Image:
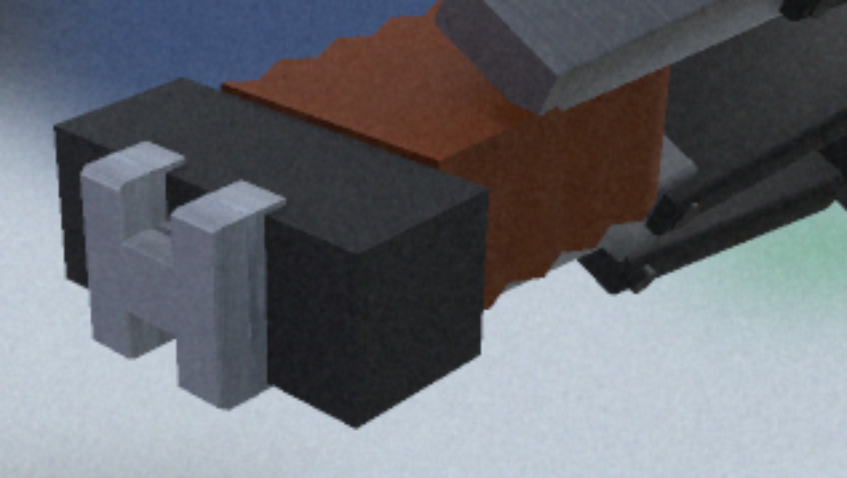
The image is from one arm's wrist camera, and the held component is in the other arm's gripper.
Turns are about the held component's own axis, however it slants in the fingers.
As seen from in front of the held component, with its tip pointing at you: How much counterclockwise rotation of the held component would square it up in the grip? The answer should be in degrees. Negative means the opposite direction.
-26
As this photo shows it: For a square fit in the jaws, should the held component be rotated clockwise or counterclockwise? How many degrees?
clockwise, 26 degrees
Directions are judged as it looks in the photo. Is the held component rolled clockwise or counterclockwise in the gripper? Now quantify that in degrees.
counterclockwise, 26 degrees
